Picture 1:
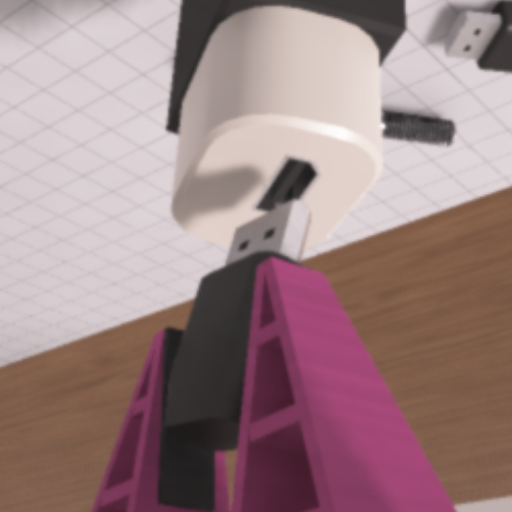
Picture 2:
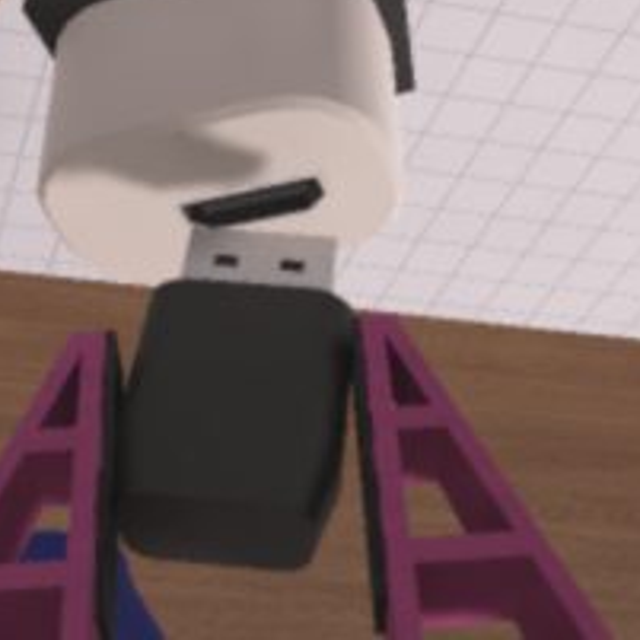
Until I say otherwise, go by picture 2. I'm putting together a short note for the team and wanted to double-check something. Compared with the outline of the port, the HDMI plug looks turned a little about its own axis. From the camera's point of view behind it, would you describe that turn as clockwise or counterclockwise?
Clockwise
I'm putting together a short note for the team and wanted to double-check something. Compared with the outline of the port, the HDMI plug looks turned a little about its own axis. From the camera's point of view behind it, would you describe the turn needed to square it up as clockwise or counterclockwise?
Counterclockwise
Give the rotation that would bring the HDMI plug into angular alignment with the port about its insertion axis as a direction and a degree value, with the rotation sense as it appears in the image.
anticlockwise 17 deg
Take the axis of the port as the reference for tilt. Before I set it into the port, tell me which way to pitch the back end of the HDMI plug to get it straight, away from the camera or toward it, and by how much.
Away from the camera by 9°
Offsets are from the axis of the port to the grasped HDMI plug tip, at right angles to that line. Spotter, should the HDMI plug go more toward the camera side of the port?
No
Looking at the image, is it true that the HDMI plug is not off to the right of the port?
No
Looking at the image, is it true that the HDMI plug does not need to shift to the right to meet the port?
Yes
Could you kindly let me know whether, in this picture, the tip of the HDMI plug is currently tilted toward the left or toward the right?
The tip is tilted toward the right.
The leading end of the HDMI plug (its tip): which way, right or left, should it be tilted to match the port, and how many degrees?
Left, 8°
